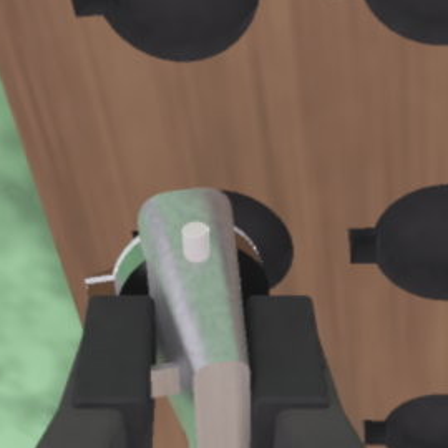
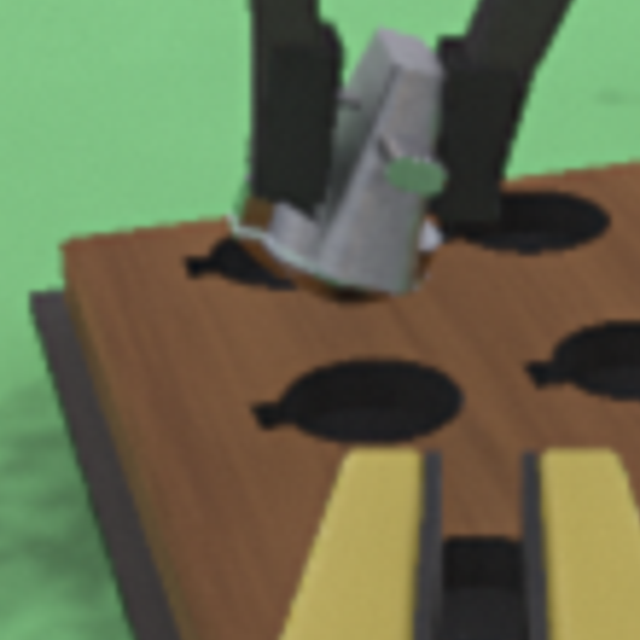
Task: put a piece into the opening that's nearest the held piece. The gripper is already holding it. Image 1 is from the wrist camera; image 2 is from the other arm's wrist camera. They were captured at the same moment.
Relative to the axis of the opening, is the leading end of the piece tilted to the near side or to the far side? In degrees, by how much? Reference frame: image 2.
6° to the near side
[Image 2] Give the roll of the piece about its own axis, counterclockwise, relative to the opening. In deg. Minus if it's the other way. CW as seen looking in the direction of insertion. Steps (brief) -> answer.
Across its leading end, its midline runs from (284, 275) to (375, 299)
Matched to the opening, that would run from (285, 277) to (374, 296)
So it's rolled about 7° clockwise
Answer: -7
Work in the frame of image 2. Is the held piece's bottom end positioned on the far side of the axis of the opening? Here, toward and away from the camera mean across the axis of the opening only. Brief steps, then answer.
Image 2: leading end at (330, 287), opening at (371, 400)
Image 1: leading end at (182, 260), opening at (222, 246)
Let g be the gap along the axis, d the offset away from image 2's camera, and s the offset to the right in image 2
s ≈ -4.5 mm
In image 2 it looks 13.6 mm out along the axis: 0.88 g + 0.48 d = 13.6
In image 1 it looks 3.4 mm out along the axis: 0.65 g - 0.75 d - 0.08 s = 3.4
Solving: g = 12.0 mm, d = 6.3 mm
Answer: Yes
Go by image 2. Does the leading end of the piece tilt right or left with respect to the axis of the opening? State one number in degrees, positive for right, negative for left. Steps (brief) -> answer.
Leading end at (330, 287)
20 mm back along its center line: (383, 132)
If it were straight, that would be at (324, 130)
The difference has a component of 59.4 px right
At about 8.65 px/mm, that's 59.4 / 8.65 = 6.9 mm
Its tail end leans asin(6.9 / 20) = 20° that way, so its leading end points left
Answer: -20
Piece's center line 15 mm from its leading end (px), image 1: (200, 330)
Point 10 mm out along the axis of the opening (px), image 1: (212, 289)
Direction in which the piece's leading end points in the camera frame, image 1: [-0.17, -0.53, 0.83]
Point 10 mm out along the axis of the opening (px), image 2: (369, 325)
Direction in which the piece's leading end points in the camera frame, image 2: [-0.30, 0.86, 0.41]
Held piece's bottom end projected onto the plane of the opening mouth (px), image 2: (333, 376)
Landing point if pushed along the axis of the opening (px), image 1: (198, 210)
